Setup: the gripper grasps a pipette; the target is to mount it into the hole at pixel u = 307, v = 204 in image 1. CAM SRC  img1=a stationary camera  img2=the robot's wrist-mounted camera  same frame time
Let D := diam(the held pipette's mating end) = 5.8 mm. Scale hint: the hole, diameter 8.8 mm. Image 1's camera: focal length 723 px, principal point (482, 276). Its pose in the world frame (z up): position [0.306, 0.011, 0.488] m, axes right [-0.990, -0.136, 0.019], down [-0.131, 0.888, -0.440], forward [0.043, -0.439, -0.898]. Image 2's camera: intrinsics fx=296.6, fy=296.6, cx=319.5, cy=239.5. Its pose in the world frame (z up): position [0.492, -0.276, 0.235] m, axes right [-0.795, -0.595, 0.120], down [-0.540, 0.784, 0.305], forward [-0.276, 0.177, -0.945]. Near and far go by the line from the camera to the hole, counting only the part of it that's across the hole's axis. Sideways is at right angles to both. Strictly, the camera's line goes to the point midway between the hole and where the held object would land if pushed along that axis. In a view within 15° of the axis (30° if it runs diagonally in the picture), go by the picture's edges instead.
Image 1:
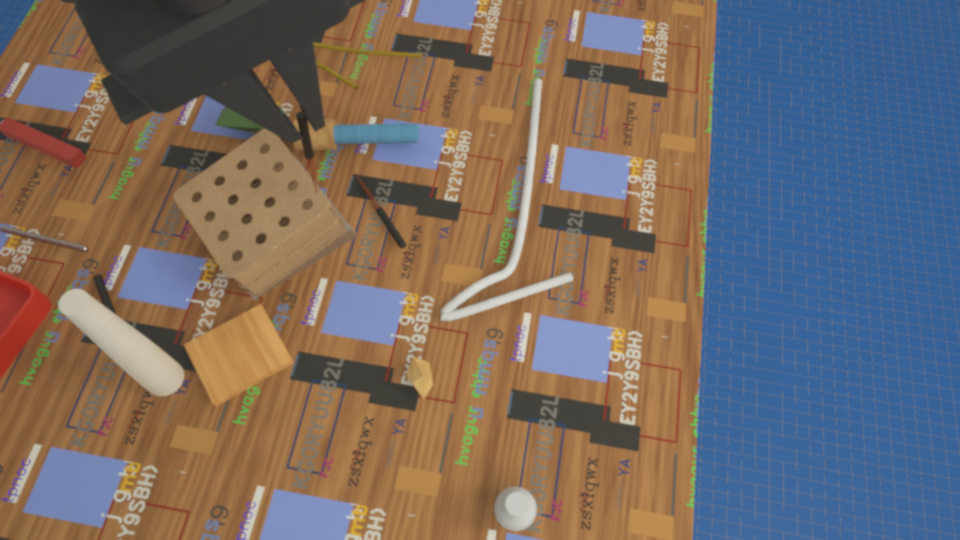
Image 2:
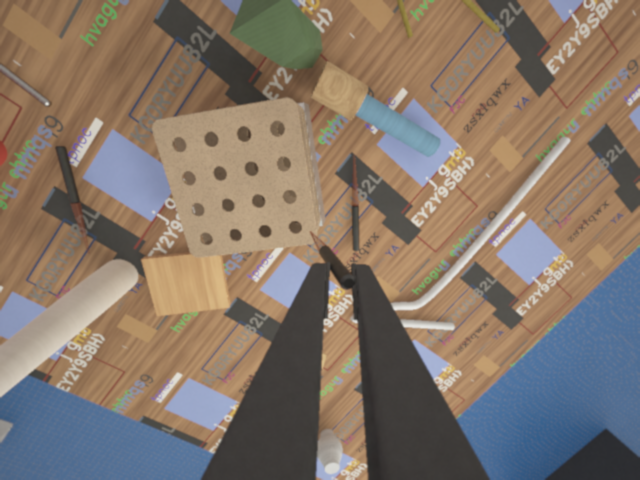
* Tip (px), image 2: (310, 231)
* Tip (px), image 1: (316, 193)
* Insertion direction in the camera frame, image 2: [0.05, -0.33, 0.94]
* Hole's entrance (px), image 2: (295, 227)
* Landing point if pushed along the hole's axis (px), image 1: (320, 197)
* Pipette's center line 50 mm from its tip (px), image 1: (307, 145)

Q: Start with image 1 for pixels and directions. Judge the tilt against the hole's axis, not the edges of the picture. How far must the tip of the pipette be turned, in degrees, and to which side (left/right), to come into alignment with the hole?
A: 15 degrees, right
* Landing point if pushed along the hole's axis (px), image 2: (311, 228)
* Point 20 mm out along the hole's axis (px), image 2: (290, 237)
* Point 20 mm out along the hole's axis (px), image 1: (296, 191)

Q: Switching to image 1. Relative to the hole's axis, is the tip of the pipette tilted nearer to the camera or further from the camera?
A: Nearer

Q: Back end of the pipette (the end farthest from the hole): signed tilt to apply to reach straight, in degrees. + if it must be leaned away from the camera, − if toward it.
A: -2°
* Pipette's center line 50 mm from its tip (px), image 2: (329, 257)

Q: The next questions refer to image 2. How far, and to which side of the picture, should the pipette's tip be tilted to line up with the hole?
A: 13° to the right

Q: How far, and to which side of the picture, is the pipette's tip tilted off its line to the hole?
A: 13° to the left
